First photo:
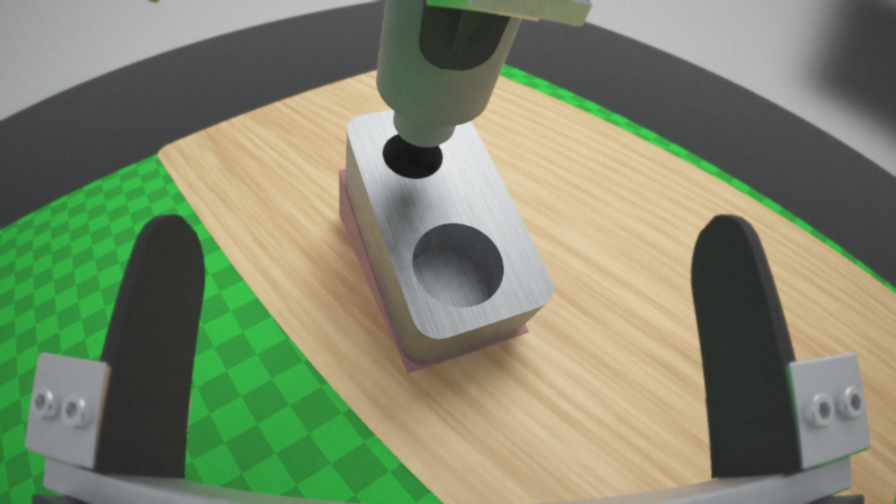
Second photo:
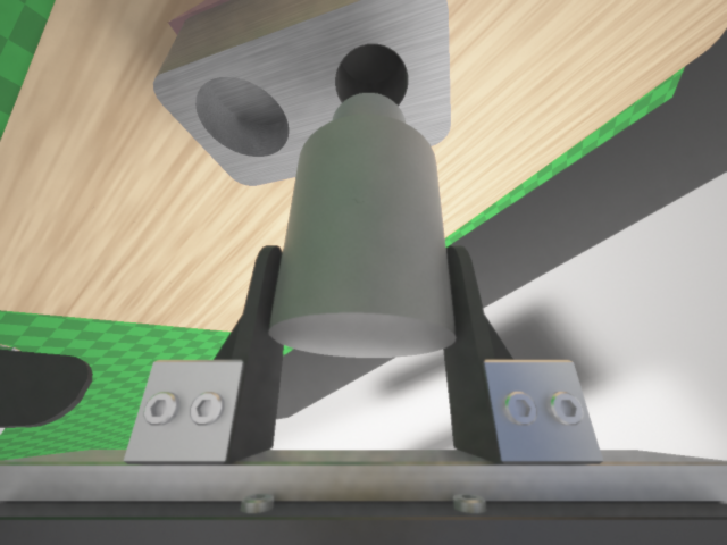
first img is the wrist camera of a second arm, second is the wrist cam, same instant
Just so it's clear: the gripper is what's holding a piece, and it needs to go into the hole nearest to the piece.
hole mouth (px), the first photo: [412, 154]
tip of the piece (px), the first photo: [423, 123]
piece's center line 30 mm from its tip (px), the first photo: [436, 73]
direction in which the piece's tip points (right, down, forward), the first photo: [-0.20, 0.43, 0.88]
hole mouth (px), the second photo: [371, 85]
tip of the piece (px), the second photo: [368, 127]
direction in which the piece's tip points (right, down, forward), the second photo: [0.03, -0.90, 0.44]
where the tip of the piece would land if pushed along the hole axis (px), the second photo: [368, 89]
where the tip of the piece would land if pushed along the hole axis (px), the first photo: [416, 156]
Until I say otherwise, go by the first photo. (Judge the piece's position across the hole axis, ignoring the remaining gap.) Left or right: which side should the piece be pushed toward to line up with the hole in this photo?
left
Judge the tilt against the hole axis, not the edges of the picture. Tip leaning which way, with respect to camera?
Away from the camera.
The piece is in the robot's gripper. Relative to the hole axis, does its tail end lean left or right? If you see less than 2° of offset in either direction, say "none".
none
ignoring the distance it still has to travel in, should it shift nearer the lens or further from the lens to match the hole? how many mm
further from the lens, 1.0 mm
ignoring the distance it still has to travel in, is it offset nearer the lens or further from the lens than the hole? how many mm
nearer the lens, 1.0 mm
